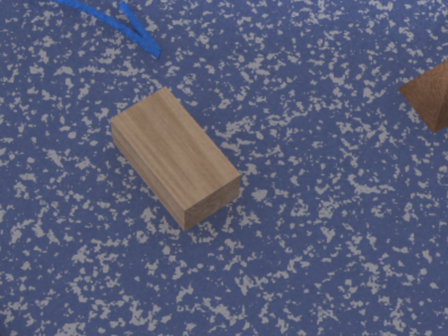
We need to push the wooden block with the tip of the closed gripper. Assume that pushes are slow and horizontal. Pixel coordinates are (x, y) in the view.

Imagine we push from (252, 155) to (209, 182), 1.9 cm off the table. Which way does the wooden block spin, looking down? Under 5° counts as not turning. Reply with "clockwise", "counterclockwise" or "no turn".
clockwise
